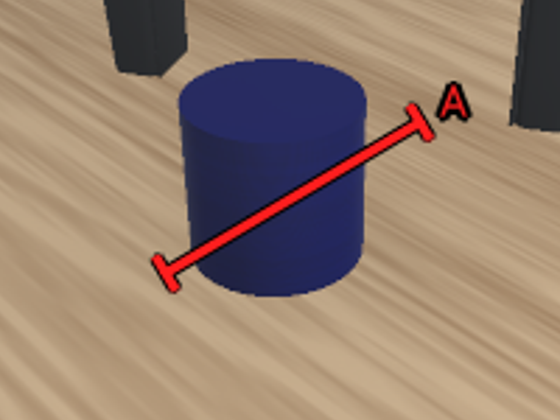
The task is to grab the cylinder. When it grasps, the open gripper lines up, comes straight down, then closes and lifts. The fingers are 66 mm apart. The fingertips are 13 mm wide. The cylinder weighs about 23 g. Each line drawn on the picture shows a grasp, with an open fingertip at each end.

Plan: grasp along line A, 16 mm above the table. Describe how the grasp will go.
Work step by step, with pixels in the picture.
Open fingertips: (165, 273) and (420, 122)
Way in: clear.
The fingers overlap it by 15 mm from their tips.
Width at the pads: 31 mm
Once gripped, the pads press on it about 5° from head-on.
Weight: about 23 g
Center of mass: (275, 174), 8 mm horizontally from the middle of where it's gripped
The pads can hold that.
Answer: It's held firmly, and lifts cleanly.
